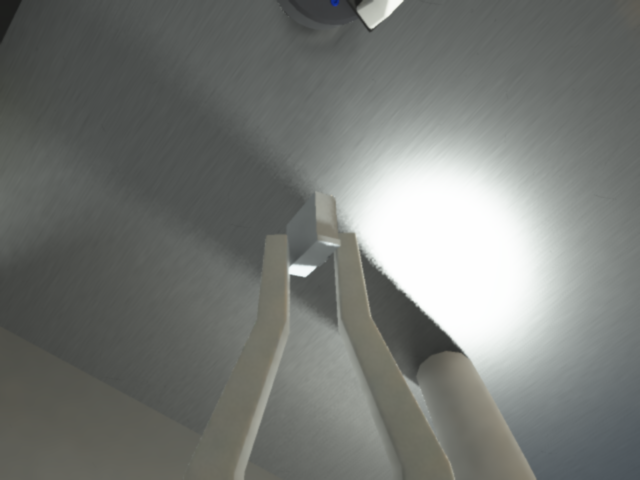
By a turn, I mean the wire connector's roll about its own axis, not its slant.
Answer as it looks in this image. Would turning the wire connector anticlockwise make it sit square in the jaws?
yes
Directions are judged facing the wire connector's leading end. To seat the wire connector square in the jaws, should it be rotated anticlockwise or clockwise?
clockwise
